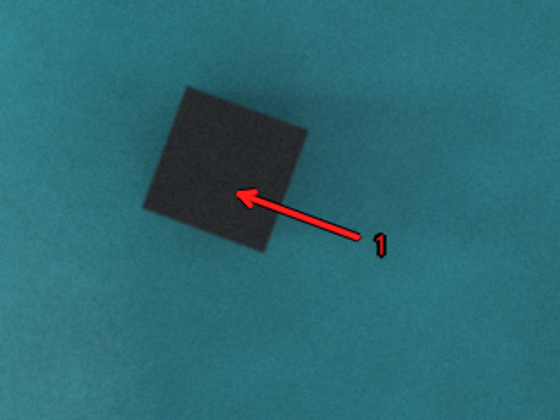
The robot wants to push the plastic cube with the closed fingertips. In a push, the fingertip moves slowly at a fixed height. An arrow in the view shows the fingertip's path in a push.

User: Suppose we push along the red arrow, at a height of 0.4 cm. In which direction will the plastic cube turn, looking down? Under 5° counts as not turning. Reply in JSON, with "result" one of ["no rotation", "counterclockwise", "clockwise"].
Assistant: {"result": "clockwise"}
